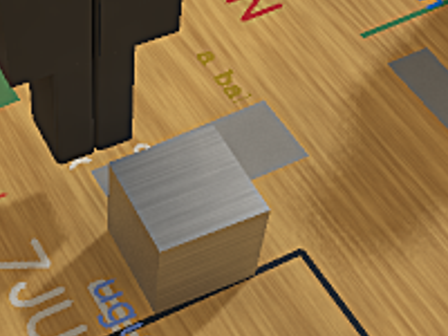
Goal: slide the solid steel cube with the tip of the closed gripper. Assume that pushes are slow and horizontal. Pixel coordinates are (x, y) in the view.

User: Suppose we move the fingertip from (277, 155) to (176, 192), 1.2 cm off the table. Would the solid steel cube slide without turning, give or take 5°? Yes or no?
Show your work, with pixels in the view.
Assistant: In the view, it goes mostly left.
The center of mass is at (183, 220). Projected to the push's height, it's at (182, 227).
The push's line passes above the center of mass.
Pushing left, above the center of mass, turns it counterclockwise.
Answer: No
